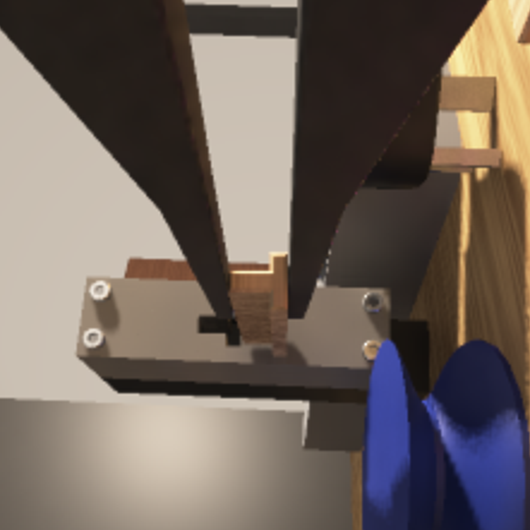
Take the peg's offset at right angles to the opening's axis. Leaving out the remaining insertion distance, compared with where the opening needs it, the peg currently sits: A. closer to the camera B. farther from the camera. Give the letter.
A

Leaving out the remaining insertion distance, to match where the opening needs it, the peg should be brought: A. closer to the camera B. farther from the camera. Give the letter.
B

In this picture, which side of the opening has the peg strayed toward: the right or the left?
It has strayed toward the right.

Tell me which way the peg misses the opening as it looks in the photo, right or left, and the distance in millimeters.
Right, 13.6 millimeters

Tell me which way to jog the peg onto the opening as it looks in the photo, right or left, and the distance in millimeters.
Left, 13.6 millimeters

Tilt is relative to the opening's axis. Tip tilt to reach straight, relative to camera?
6° toward the camera.
